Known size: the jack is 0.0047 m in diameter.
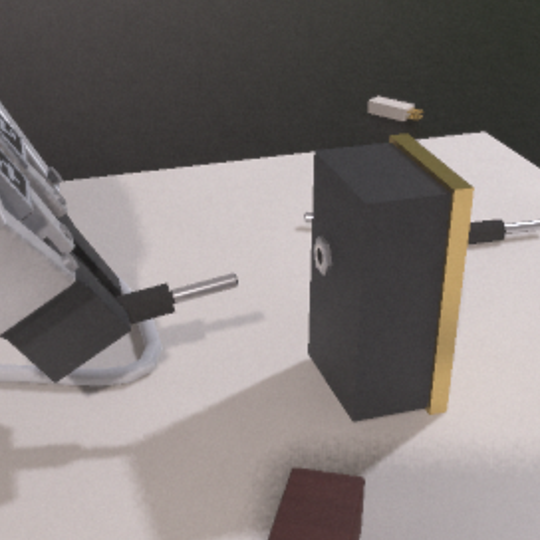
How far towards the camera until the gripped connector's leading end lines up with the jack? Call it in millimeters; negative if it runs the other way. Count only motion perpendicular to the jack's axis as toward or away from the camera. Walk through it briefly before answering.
Tip at (237, 279), jack at (319, 256)
Gap along the axis ≈ 24.0 mm
Pushed straight in, it lands at (322, 267)
Its miss has a component of 1.0 px closer to the camera
Scale that way ≈ 1.19 px/mm
Offset = 1.0 / 1.19 = 0.8 mm
So: -0.8
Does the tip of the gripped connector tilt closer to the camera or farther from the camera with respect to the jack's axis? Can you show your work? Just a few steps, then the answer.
If it were straight, the gripped connector would be seen about 76° from end-on
It's seen about 85° from end-on
Its tail end leans 85 - 76 = 9° farther from the camera, so its tip points closer to the camera
So: closer
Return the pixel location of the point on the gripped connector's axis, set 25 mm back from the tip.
(145, 304)
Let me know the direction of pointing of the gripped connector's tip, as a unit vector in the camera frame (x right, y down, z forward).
[0.95, -0.27, 0.13]
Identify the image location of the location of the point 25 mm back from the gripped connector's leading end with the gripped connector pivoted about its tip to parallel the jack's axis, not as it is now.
(143, 292)
